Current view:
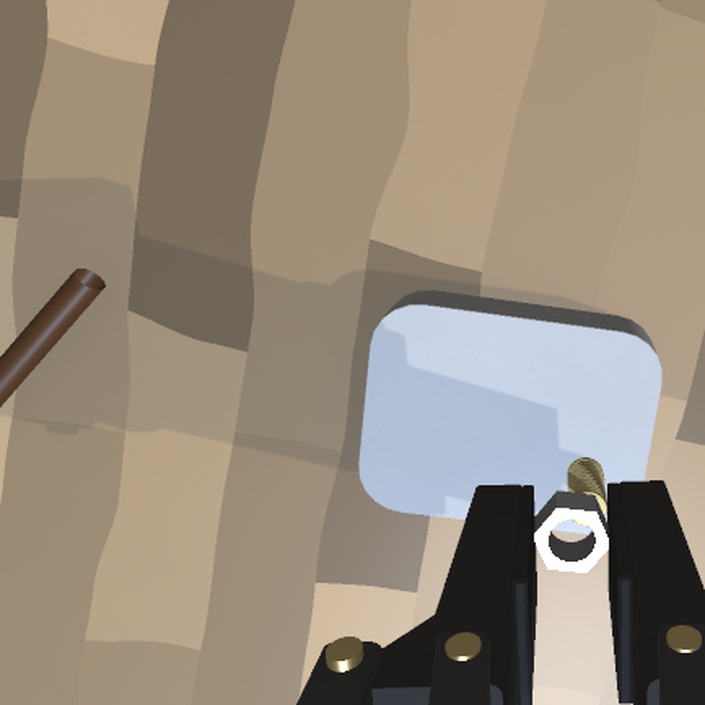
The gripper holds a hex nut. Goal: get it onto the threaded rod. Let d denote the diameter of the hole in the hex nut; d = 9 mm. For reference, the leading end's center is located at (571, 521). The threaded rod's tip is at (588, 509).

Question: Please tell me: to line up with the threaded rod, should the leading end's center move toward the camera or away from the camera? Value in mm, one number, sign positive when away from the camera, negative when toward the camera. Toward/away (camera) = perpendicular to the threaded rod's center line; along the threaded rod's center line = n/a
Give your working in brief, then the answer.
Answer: Leading end at (571, 521), threaded rod at (588, 509)
Gap along the axis ≈ 1.3 mm
Pushed straight on, it lands at (571, 518)
Its miss has a component of 7.8 px away from the camera
Scale that way ≈ 4.63 px/mm
Offset = 7.8 / 4.63 = 1.7 mm
So: -1.7

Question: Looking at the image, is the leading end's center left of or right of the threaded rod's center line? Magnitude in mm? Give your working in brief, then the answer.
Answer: Leading end at (571, 521), threaded rod at (588, 509)
Gap along the axis ≈ 1.3 mm
Pushed straight on, it lands at (571, 518)
Its miss has a component of 17.1 px left
Scale that way ≈ 5.09 px/mm
Offset = 17.1 / 5.09 = 3.4 mm
So: left, 3.4 mm

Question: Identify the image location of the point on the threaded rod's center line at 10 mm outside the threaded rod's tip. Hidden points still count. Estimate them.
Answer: (590, 536)

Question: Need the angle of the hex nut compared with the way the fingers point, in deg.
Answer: 1°

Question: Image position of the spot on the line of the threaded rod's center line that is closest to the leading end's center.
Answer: (588, 512)
